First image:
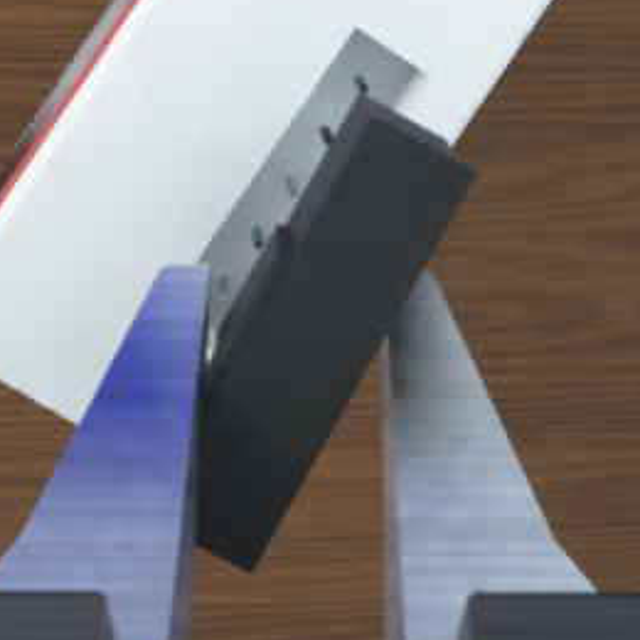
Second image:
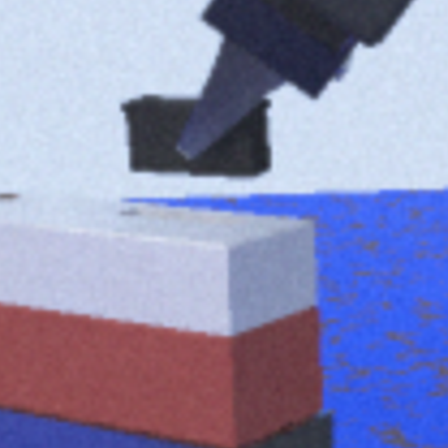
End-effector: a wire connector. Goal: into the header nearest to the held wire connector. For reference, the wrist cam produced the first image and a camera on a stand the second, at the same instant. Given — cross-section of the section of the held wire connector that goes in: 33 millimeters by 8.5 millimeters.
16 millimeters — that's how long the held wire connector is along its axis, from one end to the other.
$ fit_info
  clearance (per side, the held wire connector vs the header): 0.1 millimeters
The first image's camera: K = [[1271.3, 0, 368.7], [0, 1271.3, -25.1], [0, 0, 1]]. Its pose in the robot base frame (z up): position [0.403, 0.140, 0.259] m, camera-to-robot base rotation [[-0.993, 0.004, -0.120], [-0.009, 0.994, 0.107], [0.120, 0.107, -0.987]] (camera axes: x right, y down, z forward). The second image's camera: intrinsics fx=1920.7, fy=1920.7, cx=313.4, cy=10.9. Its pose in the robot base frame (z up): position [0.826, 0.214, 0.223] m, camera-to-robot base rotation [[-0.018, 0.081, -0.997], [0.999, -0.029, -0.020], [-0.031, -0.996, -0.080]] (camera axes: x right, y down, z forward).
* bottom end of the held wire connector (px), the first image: (309, 280)
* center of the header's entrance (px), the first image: (294, 197)
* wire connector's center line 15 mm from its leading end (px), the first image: (311, 340)
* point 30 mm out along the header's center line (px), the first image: (321, 316)
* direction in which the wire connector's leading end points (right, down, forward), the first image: [-0.06, -0.06, 1.00]
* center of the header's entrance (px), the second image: (182, 216)
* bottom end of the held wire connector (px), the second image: (200, 171)
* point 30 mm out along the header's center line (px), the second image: (177, 85)
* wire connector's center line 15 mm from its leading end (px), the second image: (195, 106)
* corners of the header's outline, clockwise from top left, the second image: (114, 213), (138, 207), (252, 219), (229, 225)
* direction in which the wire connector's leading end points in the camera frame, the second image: [0.08, 0.99, 0.14]
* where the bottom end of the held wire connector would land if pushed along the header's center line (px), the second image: (202, 215)
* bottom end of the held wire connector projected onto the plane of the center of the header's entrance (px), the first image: (301, 243)
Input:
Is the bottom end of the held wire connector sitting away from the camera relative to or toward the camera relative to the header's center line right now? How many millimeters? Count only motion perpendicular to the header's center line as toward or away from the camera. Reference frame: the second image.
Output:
away, 0.2 mm
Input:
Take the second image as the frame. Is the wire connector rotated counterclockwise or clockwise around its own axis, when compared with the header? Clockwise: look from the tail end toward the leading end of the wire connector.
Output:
counterclockwise
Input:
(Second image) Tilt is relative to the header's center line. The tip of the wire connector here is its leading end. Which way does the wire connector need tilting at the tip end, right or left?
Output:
Left
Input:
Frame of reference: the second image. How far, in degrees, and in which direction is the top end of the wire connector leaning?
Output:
2.8° to the left
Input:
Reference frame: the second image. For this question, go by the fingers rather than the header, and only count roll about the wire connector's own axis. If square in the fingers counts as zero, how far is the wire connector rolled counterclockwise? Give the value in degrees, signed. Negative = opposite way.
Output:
-27.5
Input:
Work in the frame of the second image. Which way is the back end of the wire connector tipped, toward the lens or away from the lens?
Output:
Toward the lens
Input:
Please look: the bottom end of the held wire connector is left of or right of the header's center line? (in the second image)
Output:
right
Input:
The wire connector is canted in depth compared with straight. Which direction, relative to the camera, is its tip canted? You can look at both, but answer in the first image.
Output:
Away from the camera
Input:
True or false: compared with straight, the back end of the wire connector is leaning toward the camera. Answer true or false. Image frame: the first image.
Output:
true
